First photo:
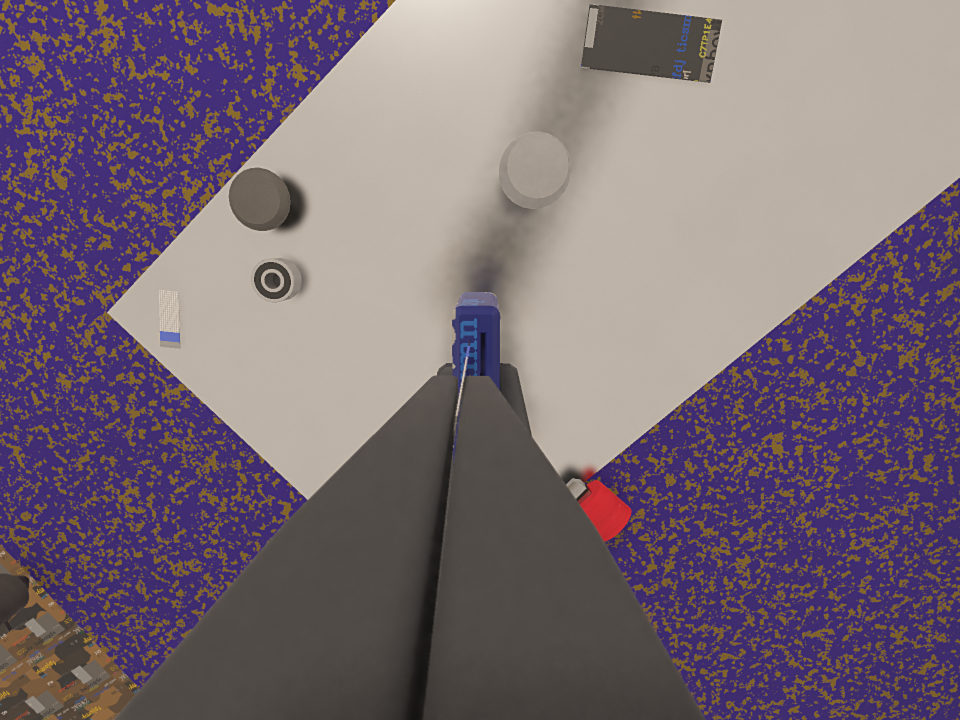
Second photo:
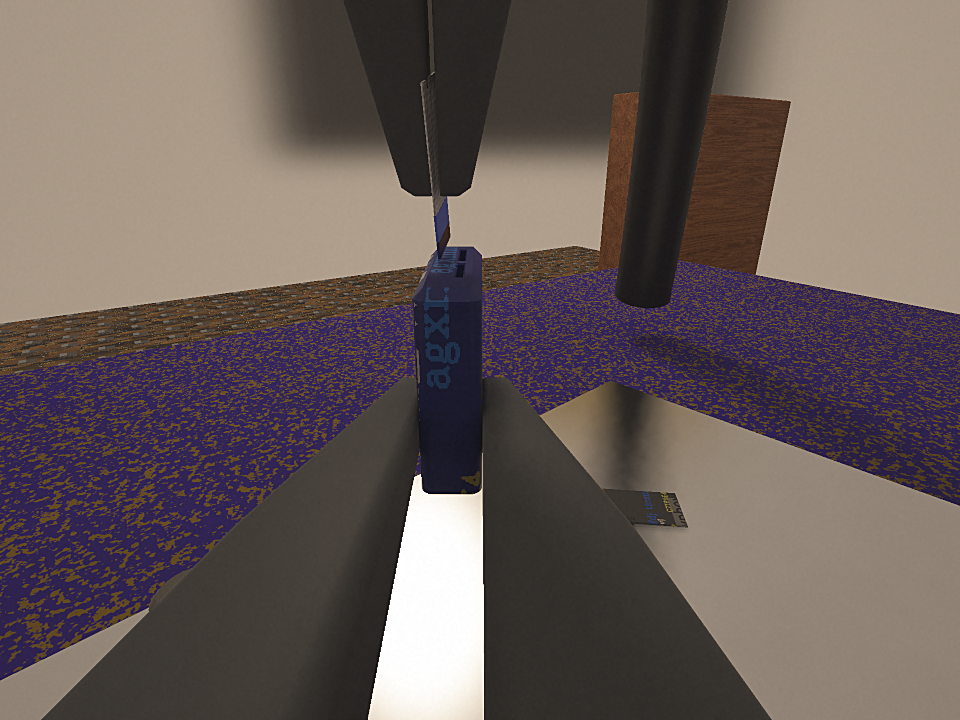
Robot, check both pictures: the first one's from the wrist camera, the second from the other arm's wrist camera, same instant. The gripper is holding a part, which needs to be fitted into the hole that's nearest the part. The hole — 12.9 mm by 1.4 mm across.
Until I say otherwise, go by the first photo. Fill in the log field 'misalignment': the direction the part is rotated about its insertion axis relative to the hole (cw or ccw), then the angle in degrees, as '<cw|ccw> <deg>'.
cw 8
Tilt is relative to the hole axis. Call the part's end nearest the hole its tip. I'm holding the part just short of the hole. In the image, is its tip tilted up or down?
Up
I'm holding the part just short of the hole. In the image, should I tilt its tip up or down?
Down
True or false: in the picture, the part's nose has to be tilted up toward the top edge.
False
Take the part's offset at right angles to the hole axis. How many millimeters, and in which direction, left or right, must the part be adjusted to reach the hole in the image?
4 mm, right
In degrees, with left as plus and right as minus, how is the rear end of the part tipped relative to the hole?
+3°
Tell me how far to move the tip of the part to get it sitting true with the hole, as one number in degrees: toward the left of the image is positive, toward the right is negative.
3°
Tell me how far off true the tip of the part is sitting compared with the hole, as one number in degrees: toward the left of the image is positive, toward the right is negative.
-3°
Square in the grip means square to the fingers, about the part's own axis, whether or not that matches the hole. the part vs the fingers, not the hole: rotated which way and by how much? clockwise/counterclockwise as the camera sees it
clockwise, 8°
